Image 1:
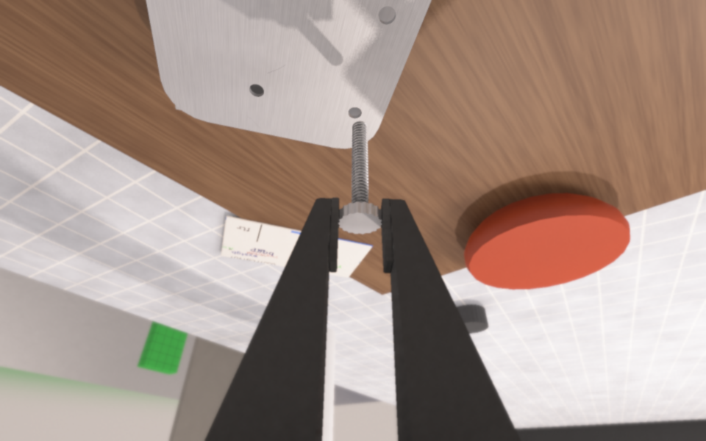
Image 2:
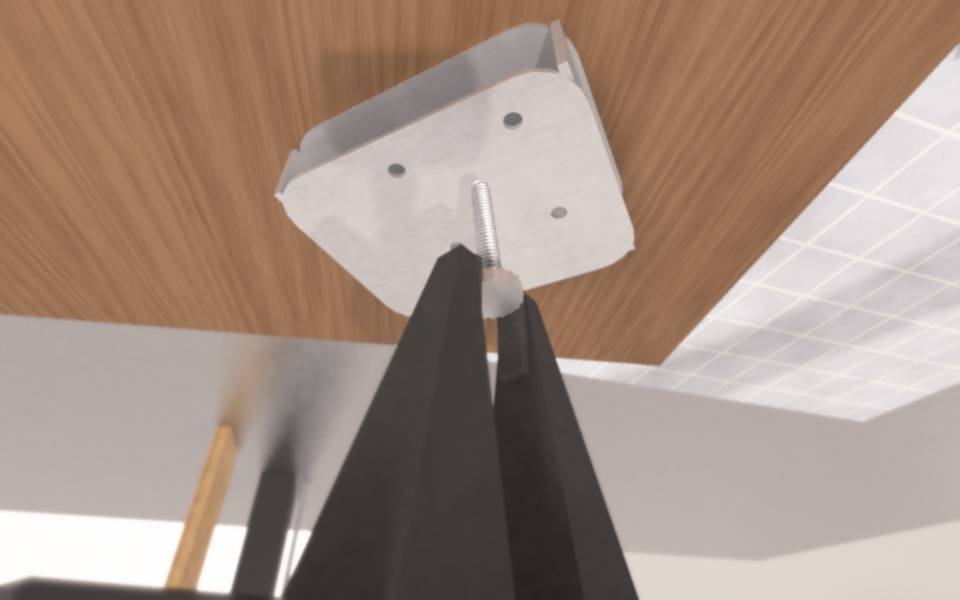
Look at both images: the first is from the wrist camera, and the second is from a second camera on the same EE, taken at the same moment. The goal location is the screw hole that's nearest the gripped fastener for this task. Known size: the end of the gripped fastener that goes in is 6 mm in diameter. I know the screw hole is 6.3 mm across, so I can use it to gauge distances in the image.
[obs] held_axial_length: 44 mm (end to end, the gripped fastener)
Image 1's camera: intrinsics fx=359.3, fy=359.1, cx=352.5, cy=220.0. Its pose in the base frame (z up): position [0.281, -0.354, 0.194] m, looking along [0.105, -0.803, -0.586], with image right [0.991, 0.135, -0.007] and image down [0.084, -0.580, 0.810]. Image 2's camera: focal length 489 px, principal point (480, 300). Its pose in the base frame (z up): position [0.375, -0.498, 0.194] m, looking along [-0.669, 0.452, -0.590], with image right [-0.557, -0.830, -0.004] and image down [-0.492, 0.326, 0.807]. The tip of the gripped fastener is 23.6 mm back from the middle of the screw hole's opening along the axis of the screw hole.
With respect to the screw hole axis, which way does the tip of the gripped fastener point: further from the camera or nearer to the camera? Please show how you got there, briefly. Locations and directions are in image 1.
If it were straight, the gripped fastener would be seen about 39° from end-on
It's seen about 45° from end-on
Its tail end leans 45 - 39 = 6° further from the camera, so its tip points nearer to the camera
So: nearer
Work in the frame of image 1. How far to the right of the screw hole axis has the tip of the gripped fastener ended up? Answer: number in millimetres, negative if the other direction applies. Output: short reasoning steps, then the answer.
Tip at (359, 126), screw hole at (354, 112)
Gap along the axis ≈ 23.6 mm
Pushed straight in, it lands at (359, 89)
Its miss has a component of 4.6 px to the right
Scale that way ≈ 2.27 px/mm
Offset = 4.6 / 2.27 = 2.0 mm
So: 2.0
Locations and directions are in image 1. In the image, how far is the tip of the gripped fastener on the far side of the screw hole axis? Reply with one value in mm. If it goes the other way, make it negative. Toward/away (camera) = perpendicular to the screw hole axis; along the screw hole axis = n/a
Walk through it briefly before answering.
Image 1: tip at (359, 126), screw hole at (354, 112)
Image 2: tip at (480, 187), screw hole at (512, 121)
Let g be the gap along the axis, d the offset away from image 1's camera, and s the offset to the right in image 1
s ≈ 2.0 mm
In image 1 it looks 4.9 mm out along the axis: 0.61 g + 0.79 d - 0.01 s = 4.9
In image 2 it looks 17.6 mm out along the axis: 0.56 g - 0.49 d - 0.67 s = 17.6
Solving: g = 23.4 mm, d = -11.9 mm
So: -11.9
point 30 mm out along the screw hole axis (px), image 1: (354, 159)
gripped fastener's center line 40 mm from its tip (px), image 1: (360, 214)
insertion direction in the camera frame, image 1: [0.01, -0.81, 0.59]
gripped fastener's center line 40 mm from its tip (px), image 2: (492, 288)
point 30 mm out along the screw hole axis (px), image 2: (516, 185)
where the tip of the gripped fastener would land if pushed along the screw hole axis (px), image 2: (480, 138)
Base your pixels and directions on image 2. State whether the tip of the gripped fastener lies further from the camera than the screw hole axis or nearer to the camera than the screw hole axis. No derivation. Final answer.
further
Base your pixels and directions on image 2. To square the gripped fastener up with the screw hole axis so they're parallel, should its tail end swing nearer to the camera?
no
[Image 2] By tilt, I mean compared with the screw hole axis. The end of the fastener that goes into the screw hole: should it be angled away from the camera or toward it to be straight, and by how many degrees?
Toward the camera, 4°
